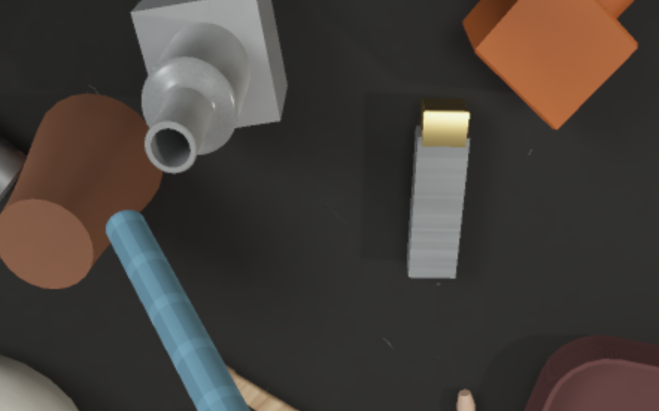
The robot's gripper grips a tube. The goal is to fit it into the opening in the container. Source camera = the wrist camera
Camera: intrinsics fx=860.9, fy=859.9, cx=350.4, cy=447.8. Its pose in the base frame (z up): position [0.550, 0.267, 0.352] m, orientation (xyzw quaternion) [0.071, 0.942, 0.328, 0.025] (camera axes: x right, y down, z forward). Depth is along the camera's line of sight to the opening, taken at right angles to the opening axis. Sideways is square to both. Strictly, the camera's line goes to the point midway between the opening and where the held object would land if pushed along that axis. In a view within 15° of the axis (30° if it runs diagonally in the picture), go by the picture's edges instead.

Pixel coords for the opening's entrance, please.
(170, 148)
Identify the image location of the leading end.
(125, 226)
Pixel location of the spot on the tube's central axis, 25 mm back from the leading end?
(162, 295)
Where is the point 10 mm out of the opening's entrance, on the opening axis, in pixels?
(164, 161)
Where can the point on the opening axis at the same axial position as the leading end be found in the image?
(148, 195)
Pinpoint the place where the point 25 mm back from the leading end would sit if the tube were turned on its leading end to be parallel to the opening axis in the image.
(102, 273)
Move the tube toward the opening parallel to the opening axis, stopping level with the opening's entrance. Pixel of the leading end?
(149, 176)
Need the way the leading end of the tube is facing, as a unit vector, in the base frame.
[0.41, -0.37, -0.83]
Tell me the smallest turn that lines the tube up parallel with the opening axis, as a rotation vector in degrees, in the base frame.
[23, 25, 0]
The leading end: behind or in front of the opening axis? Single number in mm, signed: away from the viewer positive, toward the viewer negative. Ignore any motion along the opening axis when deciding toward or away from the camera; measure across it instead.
10.2
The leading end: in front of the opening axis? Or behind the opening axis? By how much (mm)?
Behind, 10.2 mm
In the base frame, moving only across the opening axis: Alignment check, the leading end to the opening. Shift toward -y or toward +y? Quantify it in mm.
-y, 6.7 mm
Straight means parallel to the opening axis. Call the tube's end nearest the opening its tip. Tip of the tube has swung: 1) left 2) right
1
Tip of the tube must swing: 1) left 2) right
2
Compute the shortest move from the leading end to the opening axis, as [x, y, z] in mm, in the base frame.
[-7.9, -6.7, 0.0]
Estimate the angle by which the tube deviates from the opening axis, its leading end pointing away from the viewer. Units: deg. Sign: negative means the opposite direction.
-1
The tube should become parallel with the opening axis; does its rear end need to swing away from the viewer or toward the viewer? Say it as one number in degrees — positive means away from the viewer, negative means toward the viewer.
-1
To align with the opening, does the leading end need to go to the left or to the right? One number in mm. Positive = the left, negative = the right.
-1.7
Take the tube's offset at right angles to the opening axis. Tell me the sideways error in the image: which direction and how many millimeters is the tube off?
Left, 1.7 mm
